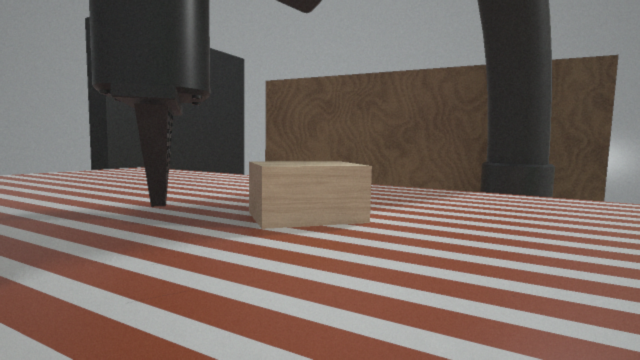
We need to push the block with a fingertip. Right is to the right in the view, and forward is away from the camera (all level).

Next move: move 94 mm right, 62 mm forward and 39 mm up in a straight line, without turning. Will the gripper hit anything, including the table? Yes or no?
Yes
